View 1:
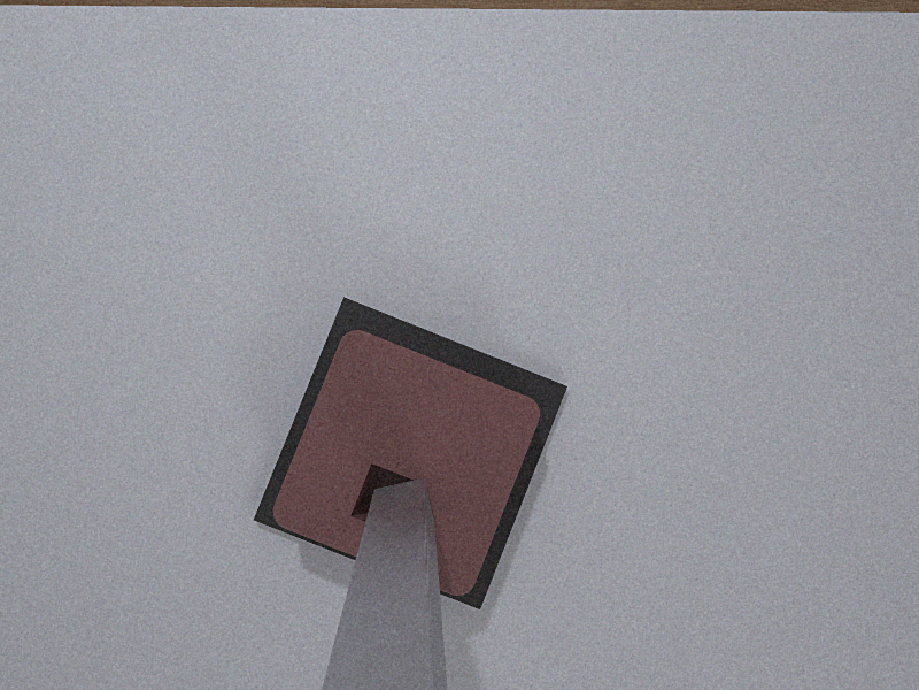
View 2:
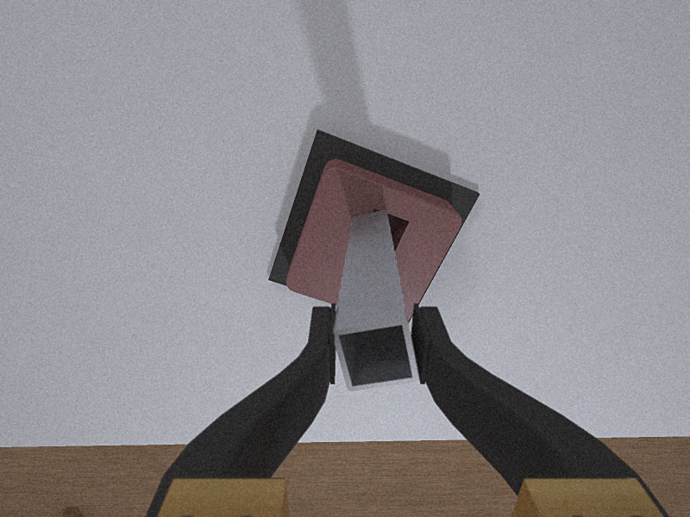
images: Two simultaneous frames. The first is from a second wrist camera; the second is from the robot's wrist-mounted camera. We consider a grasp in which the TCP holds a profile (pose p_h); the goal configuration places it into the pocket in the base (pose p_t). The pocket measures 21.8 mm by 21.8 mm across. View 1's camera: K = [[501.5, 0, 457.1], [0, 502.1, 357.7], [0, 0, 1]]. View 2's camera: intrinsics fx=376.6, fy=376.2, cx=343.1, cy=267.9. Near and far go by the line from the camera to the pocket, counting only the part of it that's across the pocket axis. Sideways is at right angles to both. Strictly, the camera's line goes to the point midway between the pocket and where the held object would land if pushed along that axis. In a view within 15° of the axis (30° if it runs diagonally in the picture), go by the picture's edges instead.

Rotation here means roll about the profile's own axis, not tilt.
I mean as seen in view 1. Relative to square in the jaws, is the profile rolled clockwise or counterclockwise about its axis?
counterclockwise

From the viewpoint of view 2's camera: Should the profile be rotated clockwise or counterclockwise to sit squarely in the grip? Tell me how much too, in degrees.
clockwise, 13 degrees

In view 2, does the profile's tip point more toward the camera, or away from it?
away
